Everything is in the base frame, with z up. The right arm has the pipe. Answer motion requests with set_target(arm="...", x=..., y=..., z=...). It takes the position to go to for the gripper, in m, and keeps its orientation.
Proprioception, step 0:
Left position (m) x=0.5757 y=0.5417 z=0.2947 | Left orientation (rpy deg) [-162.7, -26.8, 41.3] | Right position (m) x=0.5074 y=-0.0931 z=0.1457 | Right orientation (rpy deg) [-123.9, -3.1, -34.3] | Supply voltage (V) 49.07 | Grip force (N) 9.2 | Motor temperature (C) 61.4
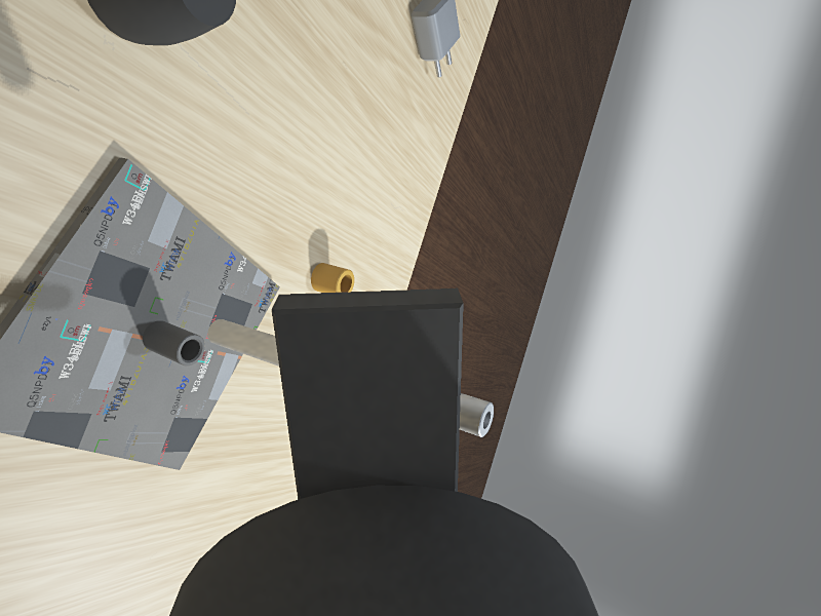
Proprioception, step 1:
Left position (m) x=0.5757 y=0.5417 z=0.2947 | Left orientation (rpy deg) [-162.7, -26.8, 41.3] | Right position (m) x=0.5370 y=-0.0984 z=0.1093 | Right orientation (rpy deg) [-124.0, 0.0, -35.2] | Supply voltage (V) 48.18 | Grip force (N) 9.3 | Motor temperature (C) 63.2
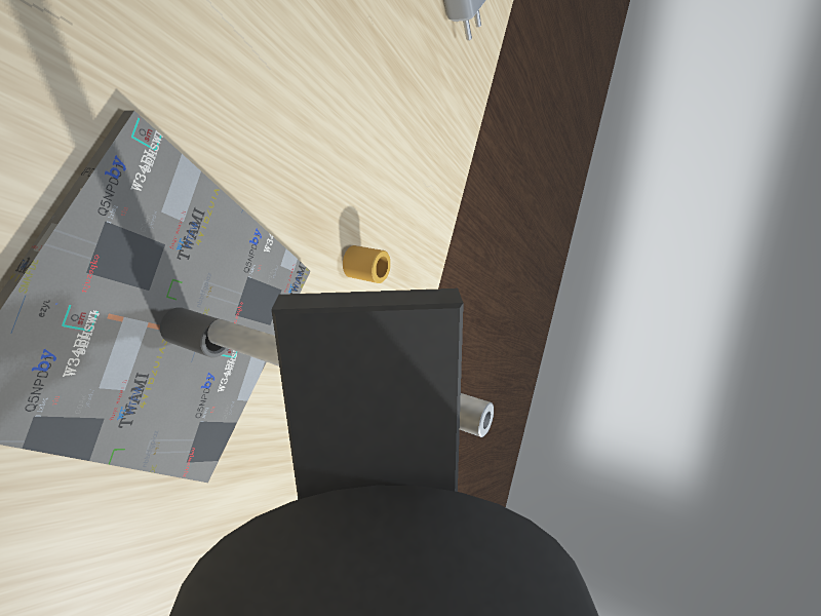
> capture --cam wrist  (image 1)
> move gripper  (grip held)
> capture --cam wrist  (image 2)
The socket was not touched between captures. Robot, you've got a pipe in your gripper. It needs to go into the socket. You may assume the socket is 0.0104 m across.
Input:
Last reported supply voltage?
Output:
48.18 V
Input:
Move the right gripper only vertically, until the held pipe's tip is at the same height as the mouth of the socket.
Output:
set_target(arm="right", x=0.5370, y=-0.0984, z=0.1069)
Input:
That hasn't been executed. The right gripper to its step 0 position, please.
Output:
set_target(arm="right", x=0.5074, y=-0.0931, z=0.1457)
